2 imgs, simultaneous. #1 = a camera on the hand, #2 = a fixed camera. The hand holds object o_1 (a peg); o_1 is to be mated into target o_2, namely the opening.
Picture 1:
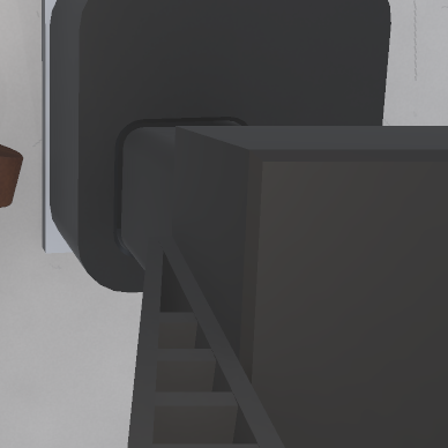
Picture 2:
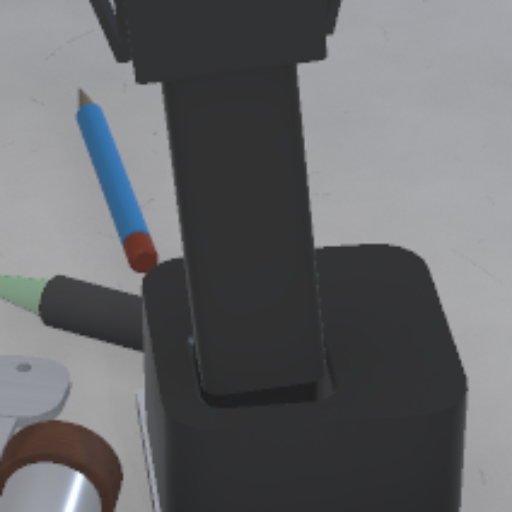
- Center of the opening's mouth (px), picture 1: (183, 188)
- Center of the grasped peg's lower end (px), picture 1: (185, 190)
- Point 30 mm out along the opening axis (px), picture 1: (231, 219)
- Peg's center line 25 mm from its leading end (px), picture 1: (213, 208)
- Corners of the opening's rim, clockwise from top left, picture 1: (119, 124), (251, 120), (245, 249), (117, 255)
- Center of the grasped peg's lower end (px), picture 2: (259, 356)
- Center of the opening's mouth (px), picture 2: (261, 364)
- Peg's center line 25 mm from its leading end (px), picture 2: (248, 261)
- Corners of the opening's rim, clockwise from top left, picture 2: (189, 332), (316, 323), (336, 397), (203, 407)
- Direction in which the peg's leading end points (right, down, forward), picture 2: [0.09, 0.84, 0.54]
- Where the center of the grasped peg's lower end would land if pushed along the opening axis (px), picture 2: (259, 364)
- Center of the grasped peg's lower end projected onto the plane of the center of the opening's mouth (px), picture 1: (182, 188)

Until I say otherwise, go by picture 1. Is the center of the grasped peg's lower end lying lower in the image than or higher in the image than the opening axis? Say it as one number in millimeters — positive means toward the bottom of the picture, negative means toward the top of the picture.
0.0

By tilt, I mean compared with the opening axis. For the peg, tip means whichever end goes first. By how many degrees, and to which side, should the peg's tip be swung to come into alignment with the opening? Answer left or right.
5.2 degrees, left

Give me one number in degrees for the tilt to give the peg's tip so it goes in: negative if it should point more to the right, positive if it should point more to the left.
+5.2°

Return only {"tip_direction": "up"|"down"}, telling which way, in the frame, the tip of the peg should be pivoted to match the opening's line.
{"tip_direction": "up"}

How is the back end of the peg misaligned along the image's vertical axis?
Tilted up

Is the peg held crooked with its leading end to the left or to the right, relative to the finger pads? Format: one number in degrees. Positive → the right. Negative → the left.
0.0

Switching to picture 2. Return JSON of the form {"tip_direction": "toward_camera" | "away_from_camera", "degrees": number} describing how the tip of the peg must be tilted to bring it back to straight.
{"tip_direction": "away_from_camera", "degrees": 3.2}

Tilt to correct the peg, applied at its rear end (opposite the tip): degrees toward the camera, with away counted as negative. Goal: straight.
3.2°
